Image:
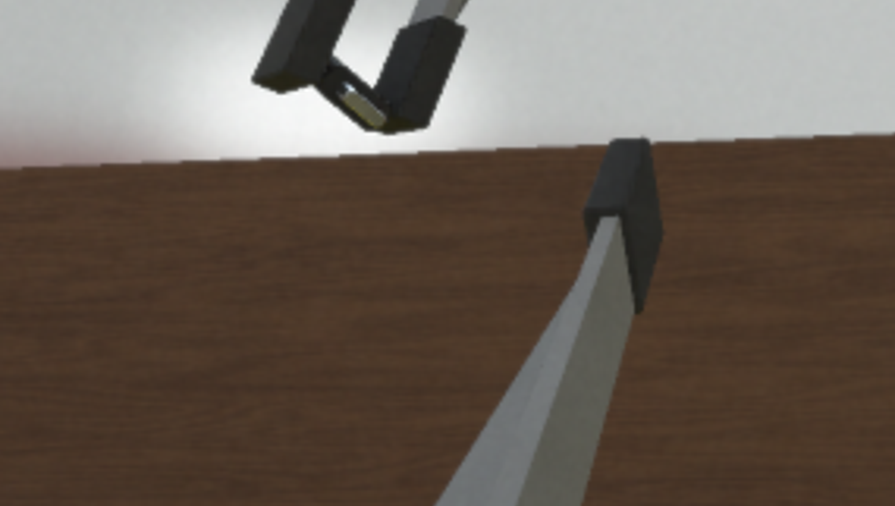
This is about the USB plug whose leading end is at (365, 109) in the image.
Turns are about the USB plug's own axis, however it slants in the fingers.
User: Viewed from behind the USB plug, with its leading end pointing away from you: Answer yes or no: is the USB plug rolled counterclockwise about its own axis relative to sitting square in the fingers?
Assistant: Yes
